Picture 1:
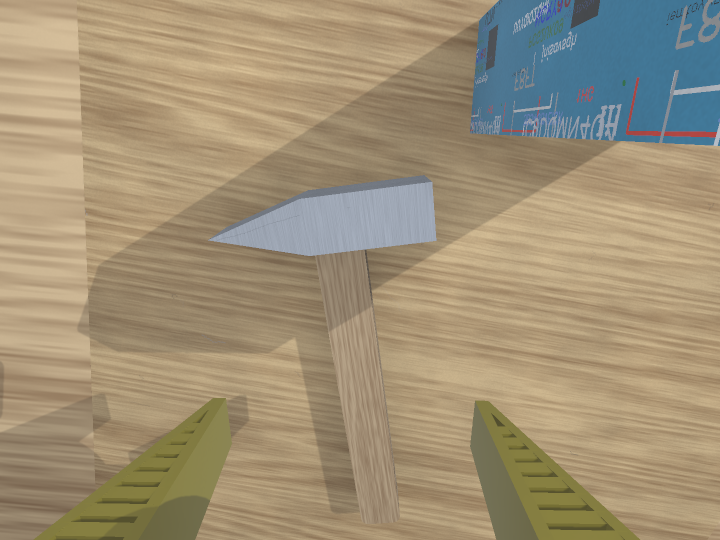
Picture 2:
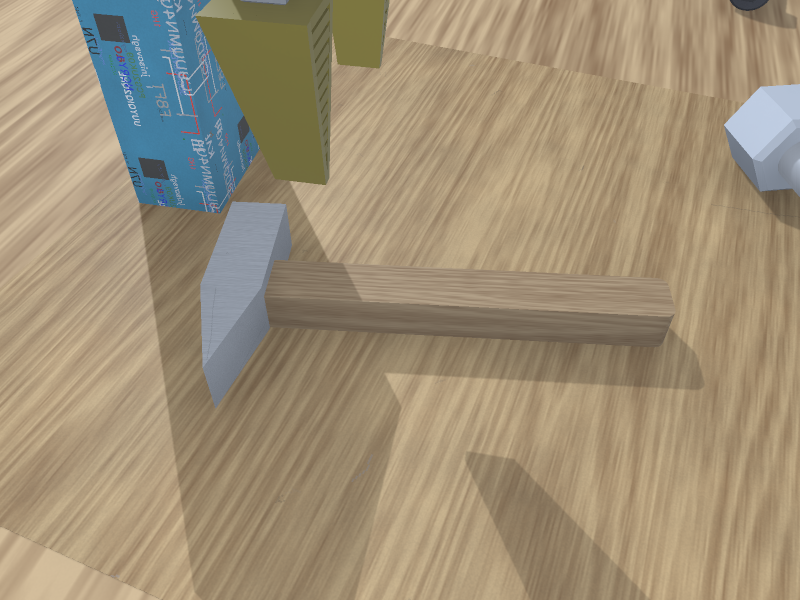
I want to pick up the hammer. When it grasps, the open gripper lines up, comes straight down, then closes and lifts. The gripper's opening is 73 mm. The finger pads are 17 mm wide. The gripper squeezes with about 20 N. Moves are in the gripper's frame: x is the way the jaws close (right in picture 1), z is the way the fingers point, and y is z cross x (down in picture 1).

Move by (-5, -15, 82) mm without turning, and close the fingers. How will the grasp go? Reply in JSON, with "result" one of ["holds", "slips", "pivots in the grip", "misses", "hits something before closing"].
{"result": "holds"}
